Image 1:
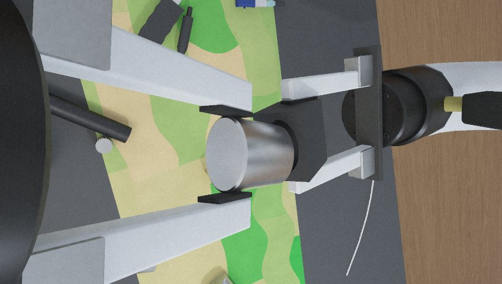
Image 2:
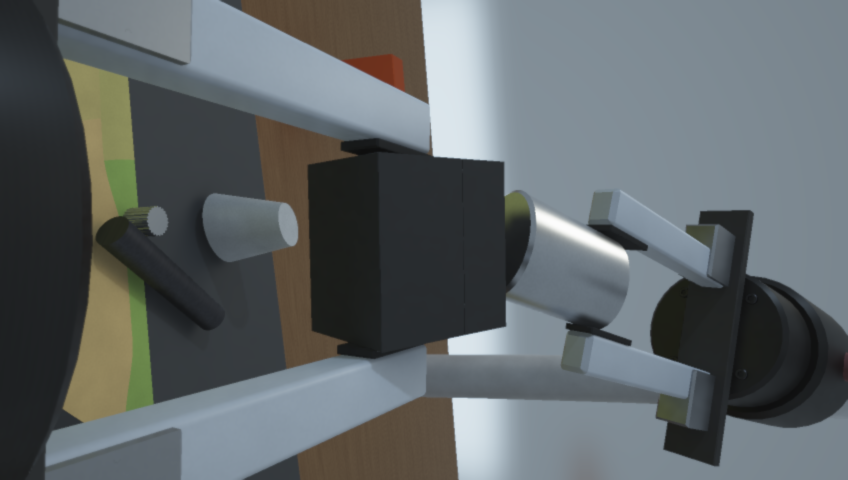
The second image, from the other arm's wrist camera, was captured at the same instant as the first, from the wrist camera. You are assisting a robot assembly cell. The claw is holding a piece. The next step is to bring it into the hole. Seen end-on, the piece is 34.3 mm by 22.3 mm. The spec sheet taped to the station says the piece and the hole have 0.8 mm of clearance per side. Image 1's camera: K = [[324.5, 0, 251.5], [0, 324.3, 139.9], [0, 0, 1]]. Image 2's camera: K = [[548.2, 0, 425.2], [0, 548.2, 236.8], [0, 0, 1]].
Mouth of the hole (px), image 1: (280, 147)
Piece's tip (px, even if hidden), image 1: (276, 154)
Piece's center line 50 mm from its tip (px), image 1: (231, 154)
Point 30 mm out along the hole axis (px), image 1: (259, 164)
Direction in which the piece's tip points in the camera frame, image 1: [0.48, 0.04, 0.88]
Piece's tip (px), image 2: (503, 241)
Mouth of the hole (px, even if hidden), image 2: (463, 243)
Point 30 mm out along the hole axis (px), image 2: (528, 239)
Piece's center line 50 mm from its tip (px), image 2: (593, 280)
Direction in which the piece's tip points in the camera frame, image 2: [-0.74, -0.29, -0.61]
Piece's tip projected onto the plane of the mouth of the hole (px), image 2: (471, 243)
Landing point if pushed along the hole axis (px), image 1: (285, 147)
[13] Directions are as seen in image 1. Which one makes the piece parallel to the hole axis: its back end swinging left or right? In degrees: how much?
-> Right, 2.5 degrees
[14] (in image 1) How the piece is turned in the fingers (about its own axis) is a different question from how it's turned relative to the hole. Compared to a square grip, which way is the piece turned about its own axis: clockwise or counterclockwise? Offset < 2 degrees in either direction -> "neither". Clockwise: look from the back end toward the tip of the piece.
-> neither
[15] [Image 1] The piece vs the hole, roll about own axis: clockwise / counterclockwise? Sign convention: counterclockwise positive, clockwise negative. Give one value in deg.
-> 0.0
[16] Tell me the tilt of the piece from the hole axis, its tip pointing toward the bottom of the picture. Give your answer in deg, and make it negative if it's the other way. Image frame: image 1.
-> 18.8
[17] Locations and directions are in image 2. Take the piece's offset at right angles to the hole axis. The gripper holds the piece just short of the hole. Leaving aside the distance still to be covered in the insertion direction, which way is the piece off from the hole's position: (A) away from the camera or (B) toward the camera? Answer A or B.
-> B
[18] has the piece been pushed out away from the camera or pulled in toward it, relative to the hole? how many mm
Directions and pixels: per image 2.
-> pulled in toward the camera, 3.5 mm
